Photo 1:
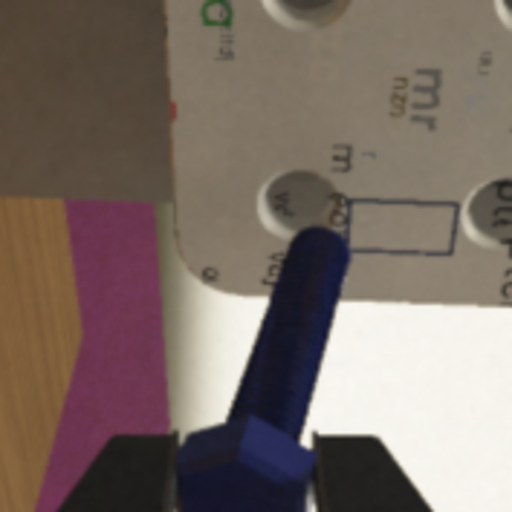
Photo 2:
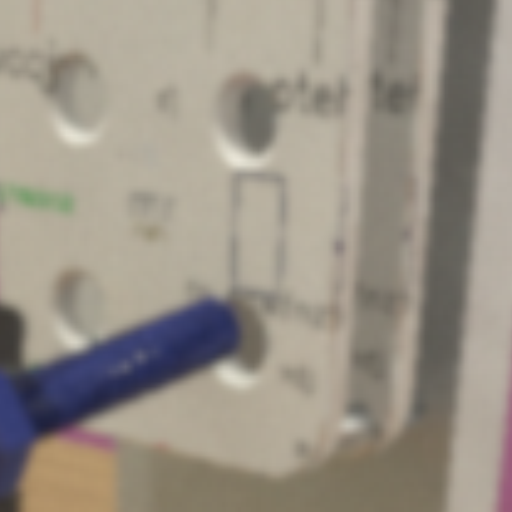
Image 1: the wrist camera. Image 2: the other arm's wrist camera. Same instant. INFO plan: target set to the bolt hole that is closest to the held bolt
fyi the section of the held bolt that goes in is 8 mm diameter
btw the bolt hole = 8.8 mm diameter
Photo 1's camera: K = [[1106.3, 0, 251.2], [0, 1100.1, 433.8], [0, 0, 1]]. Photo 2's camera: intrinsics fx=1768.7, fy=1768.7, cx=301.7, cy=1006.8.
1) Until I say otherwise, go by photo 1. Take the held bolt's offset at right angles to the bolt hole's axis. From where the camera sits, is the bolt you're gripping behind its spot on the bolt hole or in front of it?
Behind
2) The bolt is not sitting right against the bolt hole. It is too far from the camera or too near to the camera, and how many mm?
Too far from the camera, by 2.3 mm.
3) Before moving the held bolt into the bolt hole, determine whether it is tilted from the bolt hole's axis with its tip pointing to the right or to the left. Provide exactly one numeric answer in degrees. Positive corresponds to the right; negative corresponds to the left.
+8
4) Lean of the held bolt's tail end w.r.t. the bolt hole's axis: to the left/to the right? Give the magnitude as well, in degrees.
8° left
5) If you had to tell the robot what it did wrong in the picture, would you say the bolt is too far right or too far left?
I'd say it's too far right.
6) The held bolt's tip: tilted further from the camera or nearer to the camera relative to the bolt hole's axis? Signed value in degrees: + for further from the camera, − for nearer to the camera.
0
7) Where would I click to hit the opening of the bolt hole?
(298, 205)
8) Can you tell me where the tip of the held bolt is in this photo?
(319, 252)
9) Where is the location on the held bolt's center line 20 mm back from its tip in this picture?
(289, 348)
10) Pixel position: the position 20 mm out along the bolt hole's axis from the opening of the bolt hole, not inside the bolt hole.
(292, 297)
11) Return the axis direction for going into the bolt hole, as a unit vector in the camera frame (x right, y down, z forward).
[0.07, -0.67, 0.74]
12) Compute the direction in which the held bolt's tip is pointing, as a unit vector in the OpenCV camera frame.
[0.21, -0.65, 0.73]
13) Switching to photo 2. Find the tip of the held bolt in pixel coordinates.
(218, 328)
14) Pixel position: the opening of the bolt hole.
(237, 343)
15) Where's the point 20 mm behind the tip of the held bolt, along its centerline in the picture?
(110, 374)
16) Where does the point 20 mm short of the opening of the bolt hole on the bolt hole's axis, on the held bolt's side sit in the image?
(133, 363)
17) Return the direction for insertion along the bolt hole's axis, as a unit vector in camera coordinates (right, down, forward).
[0.60, -0.39, 0.70]
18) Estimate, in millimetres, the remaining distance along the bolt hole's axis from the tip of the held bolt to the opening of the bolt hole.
6.9 mm
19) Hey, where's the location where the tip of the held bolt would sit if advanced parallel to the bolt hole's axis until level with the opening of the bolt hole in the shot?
(252, 321)
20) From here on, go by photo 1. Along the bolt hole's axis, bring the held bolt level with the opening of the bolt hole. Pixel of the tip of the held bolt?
(321, 222)
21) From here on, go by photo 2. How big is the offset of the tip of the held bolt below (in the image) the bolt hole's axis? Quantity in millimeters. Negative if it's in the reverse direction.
-2.1
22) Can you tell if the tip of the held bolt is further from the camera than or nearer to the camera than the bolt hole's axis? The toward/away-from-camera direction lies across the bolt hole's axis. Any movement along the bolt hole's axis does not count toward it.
Nearer
